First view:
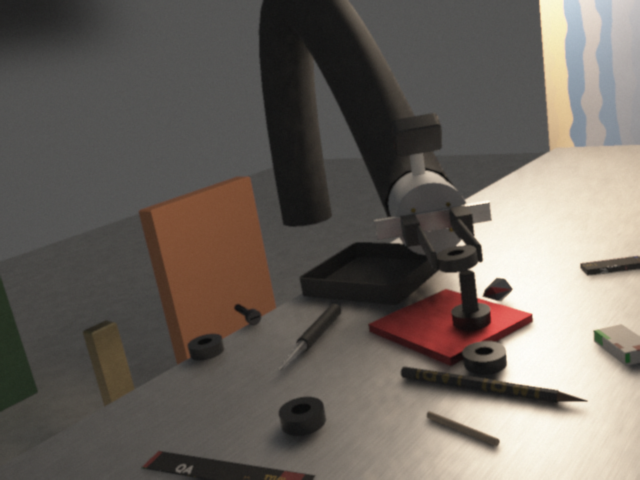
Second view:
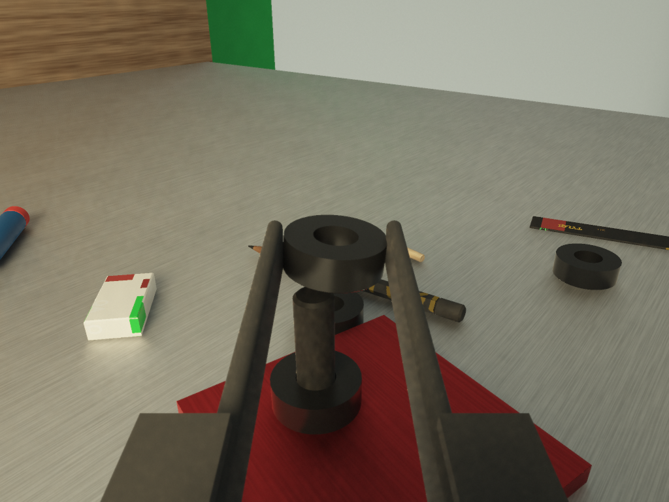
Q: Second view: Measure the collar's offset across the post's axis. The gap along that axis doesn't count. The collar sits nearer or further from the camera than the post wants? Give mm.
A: Further, 2.8 mm.
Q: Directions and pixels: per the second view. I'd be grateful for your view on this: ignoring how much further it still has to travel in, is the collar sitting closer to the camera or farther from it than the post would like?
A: farther
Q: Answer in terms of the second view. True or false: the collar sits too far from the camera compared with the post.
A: True
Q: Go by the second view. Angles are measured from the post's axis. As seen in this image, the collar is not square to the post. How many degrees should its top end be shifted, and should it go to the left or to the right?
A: 5.1 degrees, to the left
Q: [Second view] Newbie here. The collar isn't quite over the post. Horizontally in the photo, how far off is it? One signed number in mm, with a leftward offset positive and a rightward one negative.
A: -6.4 mm
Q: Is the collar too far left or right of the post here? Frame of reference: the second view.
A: right
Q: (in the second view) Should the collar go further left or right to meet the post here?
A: left
